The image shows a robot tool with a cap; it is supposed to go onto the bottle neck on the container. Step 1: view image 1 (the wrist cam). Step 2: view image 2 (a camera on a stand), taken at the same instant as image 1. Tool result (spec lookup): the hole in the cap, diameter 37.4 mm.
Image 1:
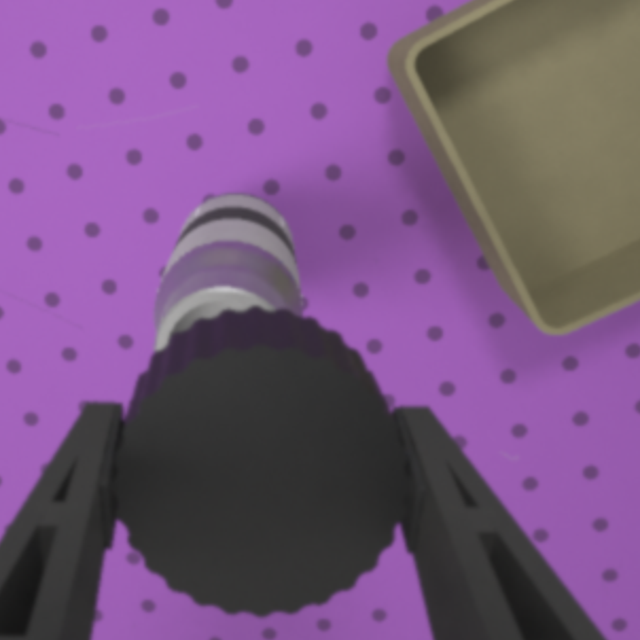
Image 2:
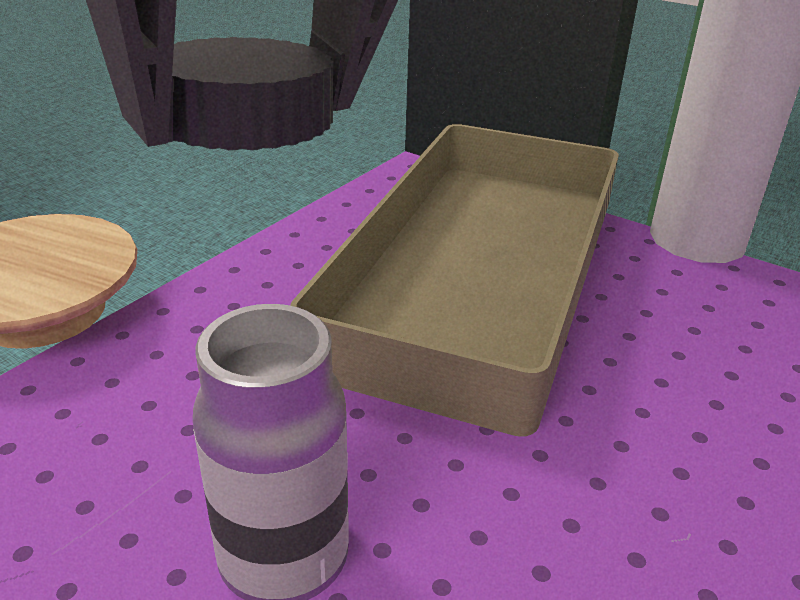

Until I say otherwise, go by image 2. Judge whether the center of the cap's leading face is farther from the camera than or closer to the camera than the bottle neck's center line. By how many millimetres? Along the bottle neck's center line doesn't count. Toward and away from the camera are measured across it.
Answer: farther, 17 mm
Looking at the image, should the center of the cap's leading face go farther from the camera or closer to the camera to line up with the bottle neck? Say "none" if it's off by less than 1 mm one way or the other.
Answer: closer
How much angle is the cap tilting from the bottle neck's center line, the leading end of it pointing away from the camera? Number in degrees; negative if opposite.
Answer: -3
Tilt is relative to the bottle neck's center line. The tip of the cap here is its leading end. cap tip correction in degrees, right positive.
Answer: 2
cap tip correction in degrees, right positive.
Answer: 2
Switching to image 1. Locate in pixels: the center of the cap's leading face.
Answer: x=256, y=429
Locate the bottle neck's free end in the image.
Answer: x=223, y=355
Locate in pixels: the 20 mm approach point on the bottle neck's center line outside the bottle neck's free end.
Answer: x=218, y=398
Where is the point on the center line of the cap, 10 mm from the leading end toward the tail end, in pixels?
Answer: x=259, y=465
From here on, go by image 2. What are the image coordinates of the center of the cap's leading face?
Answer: x=244, y=119
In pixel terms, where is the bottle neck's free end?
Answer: x=264, y=340
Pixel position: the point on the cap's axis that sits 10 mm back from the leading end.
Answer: x=242, y=78
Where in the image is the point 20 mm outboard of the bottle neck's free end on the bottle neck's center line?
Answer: x=258, y=277
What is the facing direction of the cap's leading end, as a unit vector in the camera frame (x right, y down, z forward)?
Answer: [-0.05, 0.86, 0.51]
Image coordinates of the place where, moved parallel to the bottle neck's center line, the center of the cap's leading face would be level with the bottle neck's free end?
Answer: x=261, y=304
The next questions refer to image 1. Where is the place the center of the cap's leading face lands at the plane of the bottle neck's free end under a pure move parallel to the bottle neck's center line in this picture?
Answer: x=257, y=300
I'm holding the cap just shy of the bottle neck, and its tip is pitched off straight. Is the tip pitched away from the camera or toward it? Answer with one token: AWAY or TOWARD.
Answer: AWAY
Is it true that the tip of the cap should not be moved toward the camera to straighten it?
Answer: No
